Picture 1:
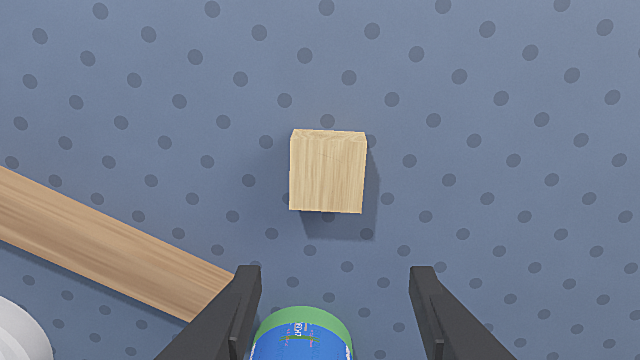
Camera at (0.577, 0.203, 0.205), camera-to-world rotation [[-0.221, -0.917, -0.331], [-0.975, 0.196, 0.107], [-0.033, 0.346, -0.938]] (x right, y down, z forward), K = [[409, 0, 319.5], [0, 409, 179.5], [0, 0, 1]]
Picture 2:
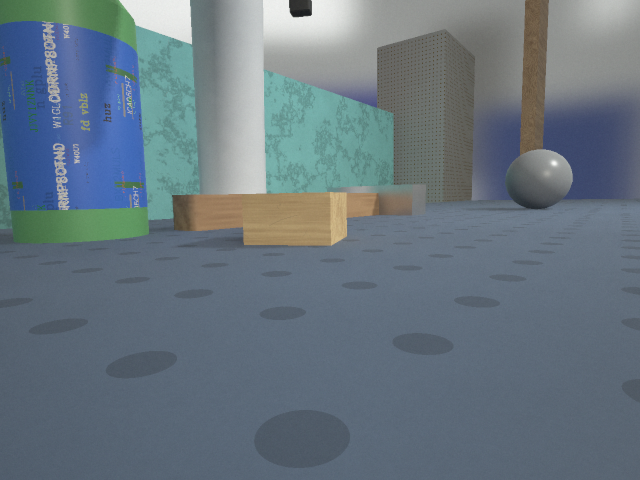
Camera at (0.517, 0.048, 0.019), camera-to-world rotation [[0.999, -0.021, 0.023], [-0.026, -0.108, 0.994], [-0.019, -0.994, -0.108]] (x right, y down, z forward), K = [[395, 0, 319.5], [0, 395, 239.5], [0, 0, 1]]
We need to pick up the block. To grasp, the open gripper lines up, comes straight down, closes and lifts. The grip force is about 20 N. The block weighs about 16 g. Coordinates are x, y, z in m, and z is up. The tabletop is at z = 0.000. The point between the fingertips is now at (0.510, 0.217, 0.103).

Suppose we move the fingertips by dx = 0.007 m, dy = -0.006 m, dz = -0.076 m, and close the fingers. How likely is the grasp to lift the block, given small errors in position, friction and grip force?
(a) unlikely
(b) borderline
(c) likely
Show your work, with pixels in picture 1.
Open fingertips: (297, 169) and (391, 169)
Their height above the table: 0.027 m
Way in: clear.
Between the pads: nothing. They close 0.006 m short of it.
Answer: a

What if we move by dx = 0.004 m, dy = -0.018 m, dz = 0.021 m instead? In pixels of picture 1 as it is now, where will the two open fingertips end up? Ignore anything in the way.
(313, 304) and (497, 305)

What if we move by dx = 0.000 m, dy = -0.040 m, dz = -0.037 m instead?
(383, 201) and (501, 201)

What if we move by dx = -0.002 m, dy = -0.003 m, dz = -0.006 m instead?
(276, 271) and (416, 272)

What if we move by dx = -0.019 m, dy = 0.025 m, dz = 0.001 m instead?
(201, 346) and (339, 348)
